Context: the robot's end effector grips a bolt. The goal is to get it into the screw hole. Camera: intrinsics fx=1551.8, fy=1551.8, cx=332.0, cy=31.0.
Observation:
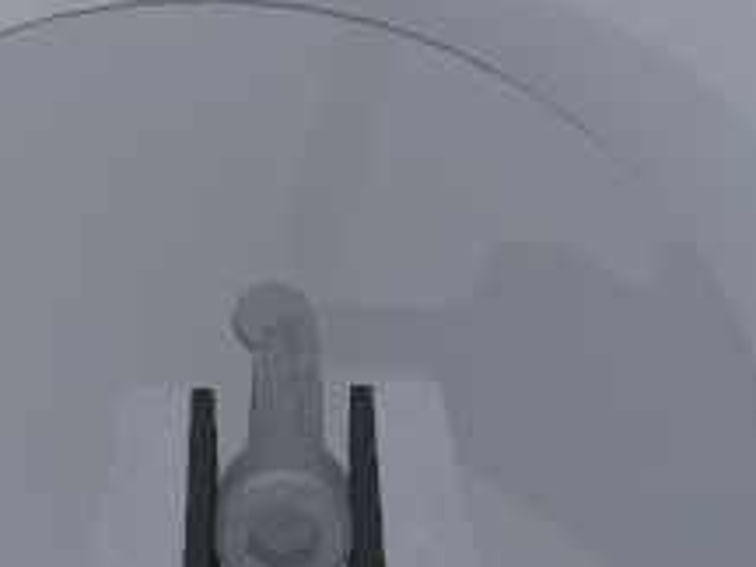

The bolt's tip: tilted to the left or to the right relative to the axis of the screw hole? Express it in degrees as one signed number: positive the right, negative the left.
+1
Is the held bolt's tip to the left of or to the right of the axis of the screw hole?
right
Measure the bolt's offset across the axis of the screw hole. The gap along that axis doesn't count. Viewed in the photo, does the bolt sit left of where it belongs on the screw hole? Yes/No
No
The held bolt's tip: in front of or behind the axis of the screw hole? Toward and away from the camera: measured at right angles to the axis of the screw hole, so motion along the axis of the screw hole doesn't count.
behind
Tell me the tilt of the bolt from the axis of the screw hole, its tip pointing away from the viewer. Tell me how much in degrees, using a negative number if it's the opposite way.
-1
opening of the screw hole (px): (273, 320)
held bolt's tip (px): (288, 347)
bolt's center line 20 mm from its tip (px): (285, 449)
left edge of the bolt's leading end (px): (254, 348)
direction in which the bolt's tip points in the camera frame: [-0.02, -0.18, 0.98]
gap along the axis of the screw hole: 3.7 mm
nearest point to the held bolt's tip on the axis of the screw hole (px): (273, 335)
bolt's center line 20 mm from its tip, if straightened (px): (290, 446)
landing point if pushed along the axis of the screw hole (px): (287, 332)
